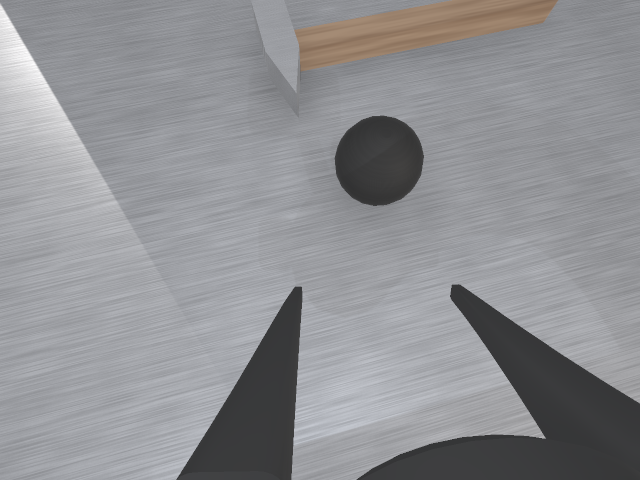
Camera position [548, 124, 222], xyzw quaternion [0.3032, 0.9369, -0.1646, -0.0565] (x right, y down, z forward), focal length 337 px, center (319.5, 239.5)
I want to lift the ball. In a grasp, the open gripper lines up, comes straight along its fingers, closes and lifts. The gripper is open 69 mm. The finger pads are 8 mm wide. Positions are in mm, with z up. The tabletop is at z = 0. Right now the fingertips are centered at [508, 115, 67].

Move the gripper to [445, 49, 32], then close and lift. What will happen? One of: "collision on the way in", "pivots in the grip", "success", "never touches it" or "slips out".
success

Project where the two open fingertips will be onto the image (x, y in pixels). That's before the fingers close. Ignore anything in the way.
[325, 165] and [431, 164]

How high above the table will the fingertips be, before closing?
32 mm
